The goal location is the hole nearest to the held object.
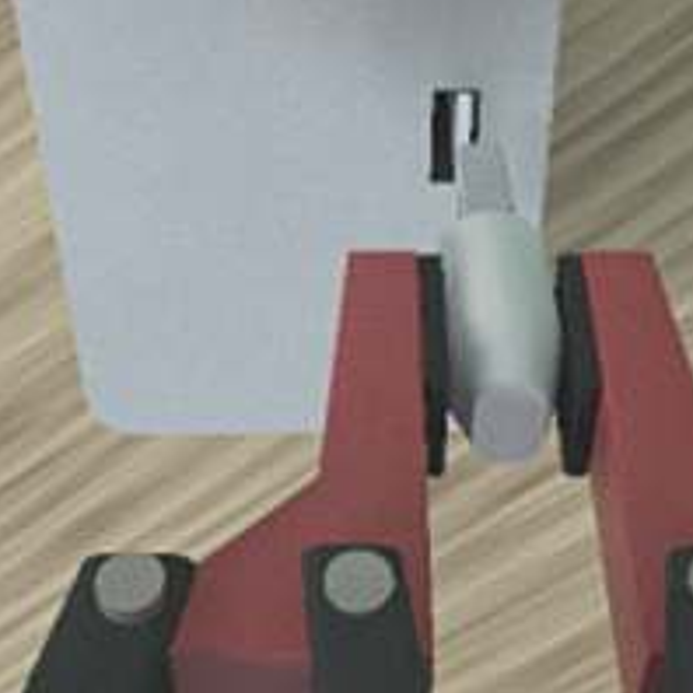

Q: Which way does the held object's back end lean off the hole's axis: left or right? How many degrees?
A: 1° right
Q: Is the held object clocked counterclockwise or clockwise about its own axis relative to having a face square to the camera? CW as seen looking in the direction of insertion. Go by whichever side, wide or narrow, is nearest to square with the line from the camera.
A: Clockwise
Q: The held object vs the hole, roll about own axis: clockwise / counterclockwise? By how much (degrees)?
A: 0°
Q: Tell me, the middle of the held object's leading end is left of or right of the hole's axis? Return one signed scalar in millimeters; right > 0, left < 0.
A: 2
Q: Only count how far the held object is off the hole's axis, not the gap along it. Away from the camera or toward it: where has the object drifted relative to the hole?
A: Away from it
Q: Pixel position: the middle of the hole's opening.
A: x=454, y=137
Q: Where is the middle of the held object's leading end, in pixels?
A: x=476, y=190
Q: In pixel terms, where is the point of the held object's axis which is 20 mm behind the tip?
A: x=497, y=333
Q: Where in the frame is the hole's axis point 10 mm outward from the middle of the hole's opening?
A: x=461, y=203
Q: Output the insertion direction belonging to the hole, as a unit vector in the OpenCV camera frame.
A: [-0.01, -0.61, 0.80]
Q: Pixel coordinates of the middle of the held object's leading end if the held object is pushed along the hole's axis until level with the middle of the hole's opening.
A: x=472, y=155
